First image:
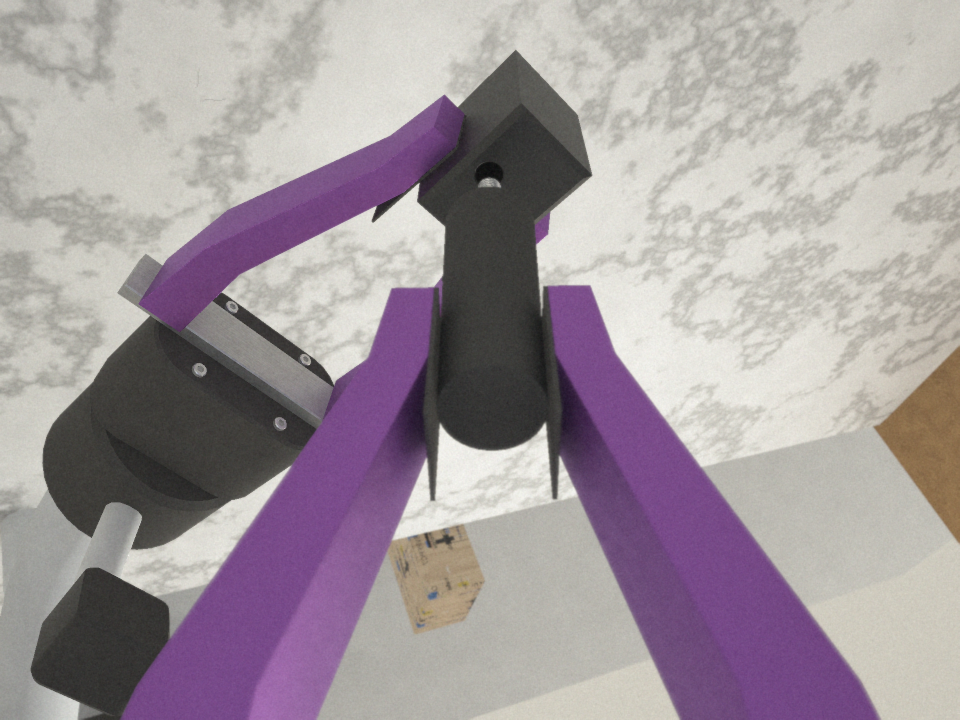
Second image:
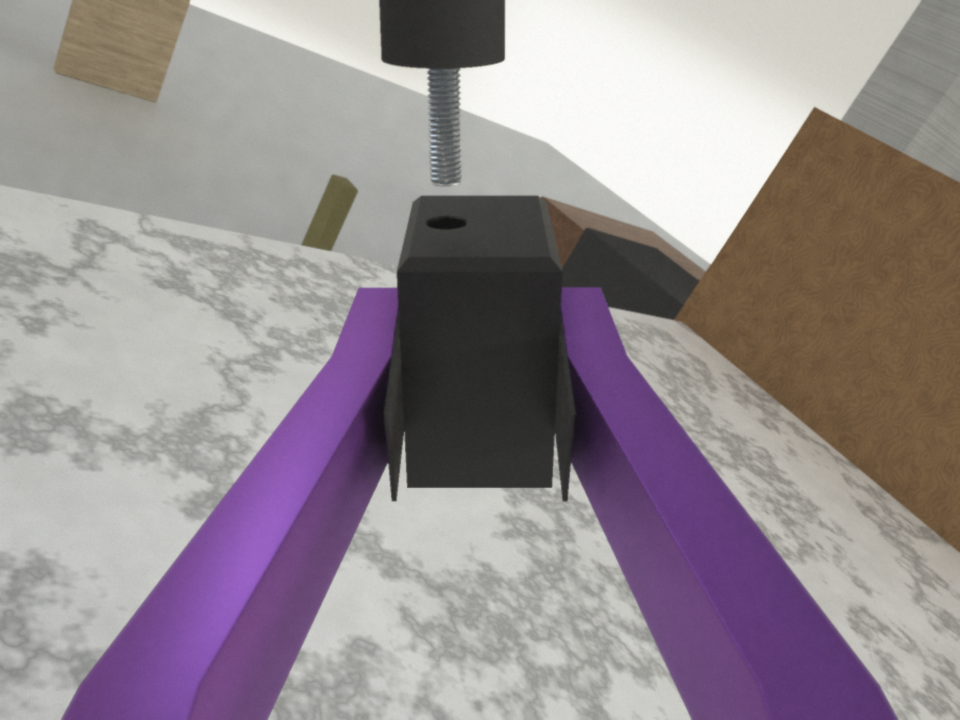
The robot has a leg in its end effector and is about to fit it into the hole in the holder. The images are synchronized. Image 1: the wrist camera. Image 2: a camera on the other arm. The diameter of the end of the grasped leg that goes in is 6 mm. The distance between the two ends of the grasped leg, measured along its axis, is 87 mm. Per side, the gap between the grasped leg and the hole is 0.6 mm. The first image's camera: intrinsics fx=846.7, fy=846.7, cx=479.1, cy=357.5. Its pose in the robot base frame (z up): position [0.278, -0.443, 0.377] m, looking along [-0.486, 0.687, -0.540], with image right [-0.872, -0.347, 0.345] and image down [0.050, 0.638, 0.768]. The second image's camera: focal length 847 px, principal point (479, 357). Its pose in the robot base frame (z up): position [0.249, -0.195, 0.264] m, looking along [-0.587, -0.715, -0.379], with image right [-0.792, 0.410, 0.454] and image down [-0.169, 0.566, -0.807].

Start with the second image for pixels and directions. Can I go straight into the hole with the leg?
Yes. It's lined up and straight, so push it straight in.
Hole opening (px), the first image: (489, 175)
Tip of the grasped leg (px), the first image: (489, 188)
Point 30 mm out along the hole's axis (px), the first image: (489, 230)
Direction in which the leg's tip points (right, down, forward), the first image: [0.00, -0.60, 0.80]
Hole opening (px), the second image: (446, 222)
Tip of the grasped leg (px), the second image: (445, 182)
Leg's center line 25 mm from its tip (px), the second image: (443, 34)
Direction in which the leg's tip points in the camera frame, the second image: [0.00, 0.89, 0.46]
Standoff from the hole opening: 7.5 mm
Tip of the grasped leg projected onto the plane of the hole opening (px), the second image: (446, 222)
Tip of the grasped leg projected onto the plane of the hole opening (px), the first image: (489, 175)
